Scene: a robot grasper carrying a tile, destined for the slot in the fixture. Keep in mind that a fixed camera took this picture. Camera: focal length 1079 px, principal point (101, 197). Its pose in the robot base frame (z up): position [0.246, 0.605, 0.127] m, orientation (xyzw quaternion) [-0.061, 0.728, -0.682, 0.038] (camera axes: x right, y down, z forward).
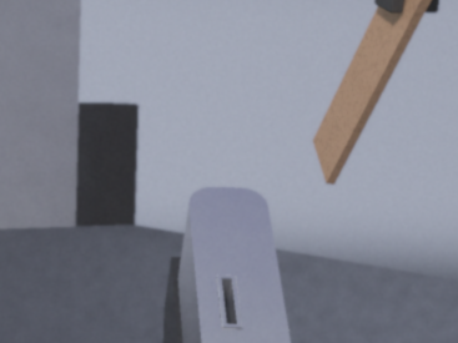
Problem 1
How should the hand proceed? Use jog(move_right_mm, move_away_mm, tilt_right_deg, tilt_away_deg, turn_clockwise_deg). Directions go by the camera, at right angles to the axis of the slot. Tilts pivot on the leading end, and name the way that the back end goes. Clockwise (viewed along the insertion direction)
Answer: jog(-19.9, -9.8, -10, -4, 4)
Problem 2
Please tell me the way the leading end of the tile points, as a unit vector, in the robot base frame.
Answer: [0.29, -0.60, -0.75]
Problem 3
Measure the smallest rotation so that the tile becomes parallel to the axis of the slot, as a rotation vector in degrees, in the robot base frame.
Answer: [-2, 8, -7]
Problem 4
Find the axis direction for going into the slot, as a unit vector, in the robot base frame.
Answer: [0.12, -0.65, -0.75]
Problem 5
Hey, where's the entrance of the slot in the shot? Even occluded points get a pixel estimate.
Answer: (229, 300)
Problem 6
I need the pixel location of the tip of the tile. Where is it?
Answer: (323, 162)
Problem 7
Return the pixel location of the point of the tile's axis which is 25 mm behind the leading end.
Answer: (353, 102)
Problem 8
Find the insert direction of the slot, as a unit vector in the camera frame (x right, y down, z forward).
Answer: [-0.04, 0.70, 0.71]
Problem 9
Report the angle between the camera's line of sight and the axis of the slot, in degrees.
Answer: 40
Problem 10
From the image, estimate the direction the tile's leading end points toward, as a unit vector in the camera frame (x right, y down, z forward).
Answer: [-0.22, 0.70, 0.68]
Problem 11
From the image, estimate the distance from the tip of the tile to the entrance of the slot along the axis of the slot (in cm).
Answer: 6.45
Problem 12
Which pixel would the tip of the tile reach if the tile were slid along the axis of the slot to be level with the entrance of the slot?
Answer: (288, 293)
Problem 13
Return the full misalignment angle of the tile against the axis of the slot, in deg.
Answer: 10
